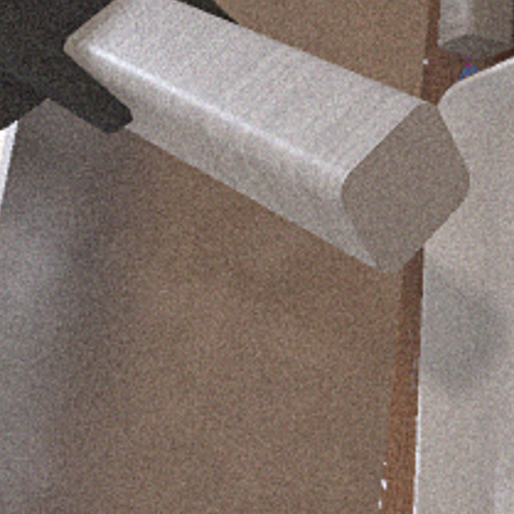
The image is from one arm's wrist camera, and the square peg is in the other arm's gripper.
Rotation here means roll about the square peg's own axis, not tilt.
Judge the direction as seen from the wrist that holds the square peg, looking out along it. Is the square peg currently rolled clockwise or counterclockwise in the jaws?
Clockwise

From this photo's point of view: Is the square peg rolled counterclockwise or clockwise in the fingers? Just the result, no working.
Counterclockwise

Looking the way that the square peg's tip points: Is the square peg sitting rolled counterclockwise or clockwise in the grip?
Clockwise

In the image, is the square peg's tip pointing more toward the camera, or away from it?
Toward

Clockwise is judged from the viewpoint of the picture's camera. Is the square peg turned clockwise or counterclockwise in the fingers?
Counterclockwise
